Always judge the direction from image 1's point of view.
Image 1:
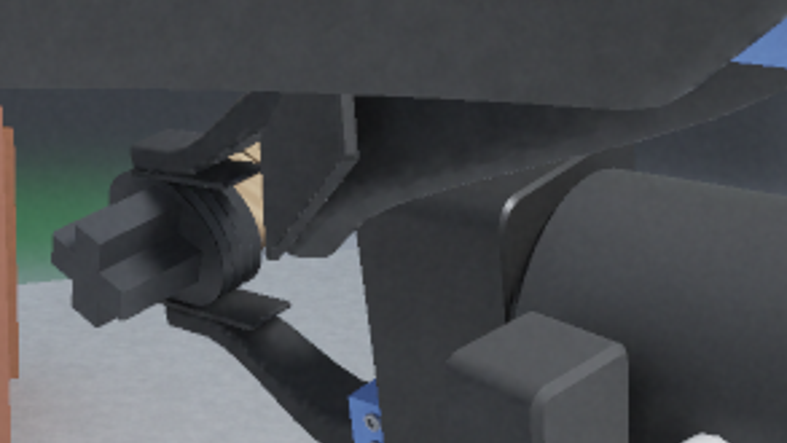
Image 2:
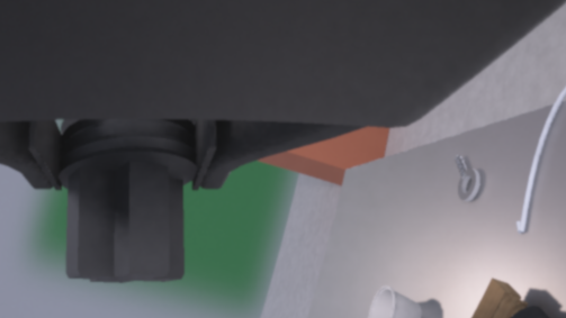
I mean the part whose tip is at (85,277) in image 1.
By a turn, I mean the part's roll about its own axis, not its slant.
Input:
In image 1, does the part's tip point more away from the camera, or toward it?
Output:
toward
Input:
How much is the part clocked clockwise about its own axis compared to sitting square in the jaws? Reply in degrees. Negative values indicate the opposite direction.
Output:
25
